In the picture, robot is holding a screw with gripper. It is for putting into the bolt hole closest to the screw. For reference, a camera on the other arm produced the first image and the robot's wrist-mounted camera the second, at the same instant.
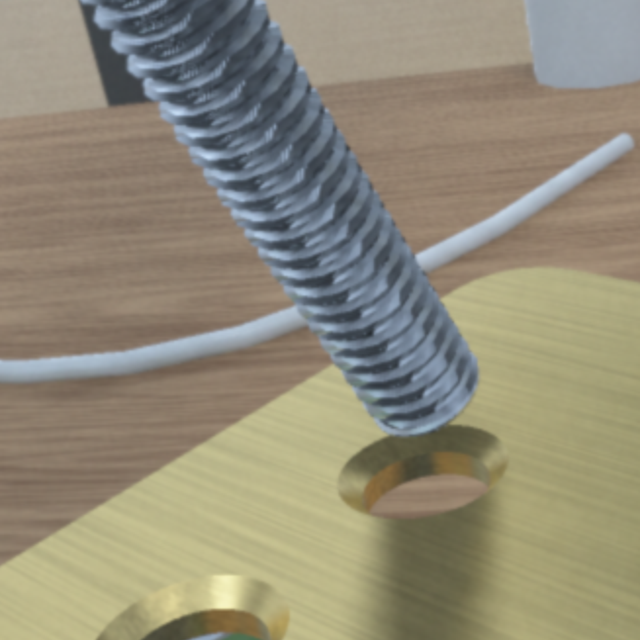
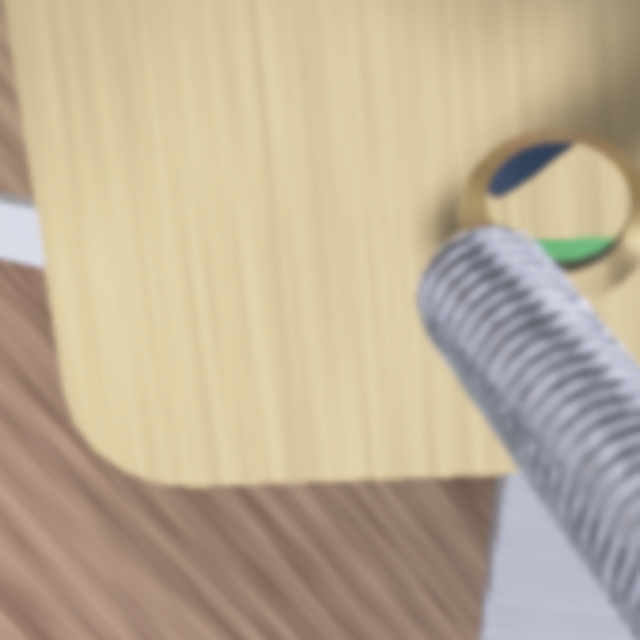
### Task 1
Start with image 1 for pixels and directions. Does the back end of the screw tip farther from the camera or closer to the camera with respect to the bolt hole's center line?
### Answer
Closer
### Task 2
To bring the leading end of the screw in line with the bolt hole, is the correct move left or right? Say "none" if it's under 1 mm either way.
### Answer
Left
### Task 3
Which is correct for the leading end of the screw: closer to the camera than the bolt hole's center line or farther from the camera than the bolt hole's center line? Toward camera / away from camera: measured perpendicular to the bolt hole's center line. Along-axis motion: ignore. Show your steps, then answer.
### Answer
Image 1: leading end at [428, 394], bolt hole at [422, 469]
Image 2: leading end at [481, 287], bolt hole at [557, 218]
Let g be the gap along the axis, d the offset away from image 1's camera, and s the offset to the right in image 1
s ≈ 1.9 mm
In image 1 it looks 7.0 mm out along the axis: 0.86 g + 0.51 d = 7.0
In image 2 it looks -5.9 mm across the axis (right is positive): -0.57 d - 0.82 s = -5.9
Solving: g = 3.6 mm, d = 7.6 mm
Answer: Farther
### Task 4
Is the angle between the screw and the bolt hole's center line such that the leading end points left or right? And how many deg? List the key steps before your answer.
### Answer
Leading end at [428, 394]
30 mm back along its center line: [280, 164]
If it were straight, that would be at [370, 100]
The difference has a component of 99.0 px left
At about 11.61 px/mm, that's 99.0 / 11.61 = 8.5 mm
Its back end leans asin(8.5 / 30) = 16° that way, so its leading end points right
Answer: Right, 16°
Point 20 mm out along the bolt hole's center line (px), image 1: [383, 276]
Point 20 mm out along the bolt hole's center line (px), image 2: [549, 329]
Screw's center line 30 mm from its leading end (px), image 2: [611, 459]
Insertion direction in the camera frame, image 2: [-0.09, -0.42, 0.90]
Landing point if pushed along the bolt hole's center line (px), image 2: [483, 267]
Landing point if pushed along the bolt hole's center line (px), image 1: [434, 427]
